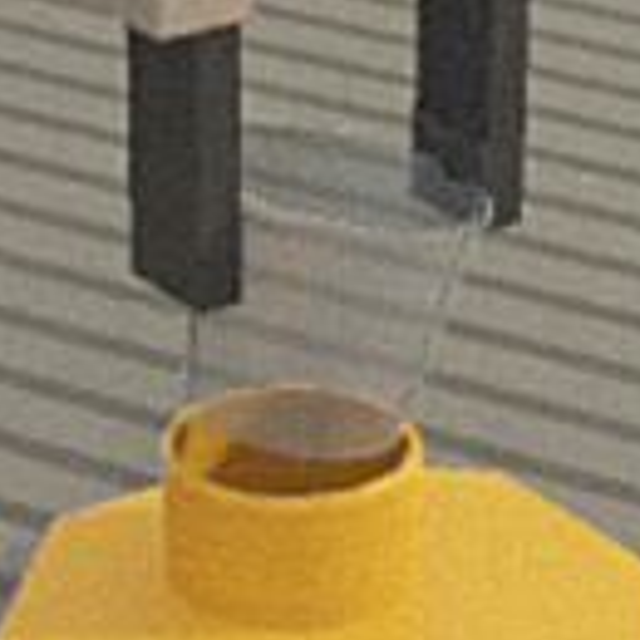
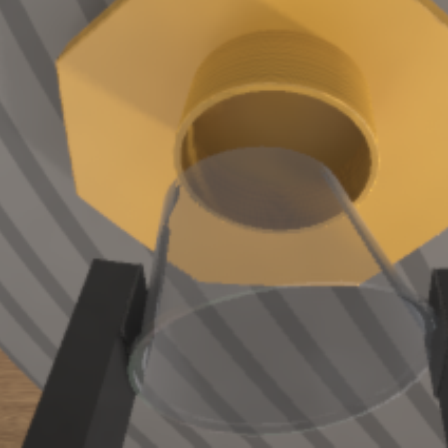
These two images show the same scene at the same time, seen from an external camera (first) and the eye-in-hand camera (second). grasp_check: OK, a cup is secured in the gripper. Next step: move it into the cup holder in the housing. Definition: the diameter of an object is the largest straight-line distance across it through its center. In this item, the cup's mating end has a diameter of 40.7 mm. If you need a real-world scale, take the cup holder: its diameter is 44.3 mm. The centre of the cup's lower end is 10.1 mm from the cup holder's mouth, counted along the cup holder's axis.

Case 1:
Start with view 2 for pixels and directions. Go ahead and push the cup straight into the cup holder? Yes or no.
No. Tilt the cup's rear end 11 degrees left, pivoting on its leading end. Move the cup 4.0 mm right and 6.9 mm to the near side. Then slide it straight in.
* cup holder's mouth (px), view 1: (291, 441)
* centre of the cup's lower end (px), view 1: (291, 412)
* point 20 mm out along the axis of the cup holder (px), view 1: (291, 344)
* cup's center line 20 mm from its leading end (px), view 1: (312, 311)
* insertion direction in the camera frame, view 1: [-0.01, 0.90, 0.44]
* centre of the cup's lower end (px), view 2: (253, 211)
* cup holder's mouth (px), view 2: (275, 165)
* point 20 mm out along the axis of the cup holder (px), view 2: (271, 219)
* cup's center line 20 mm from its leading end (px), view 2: (266, 273)
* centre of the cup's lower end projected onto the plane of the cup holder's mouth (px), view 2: (256, 185)
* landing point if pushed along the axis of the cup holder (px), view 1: (291, 461)
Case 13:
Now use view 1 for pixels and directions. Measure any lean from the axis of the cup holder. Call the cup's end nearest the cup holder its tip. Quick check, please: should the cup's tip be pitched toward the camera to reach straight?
No
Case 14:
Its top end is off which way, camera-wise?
Away from the camera.
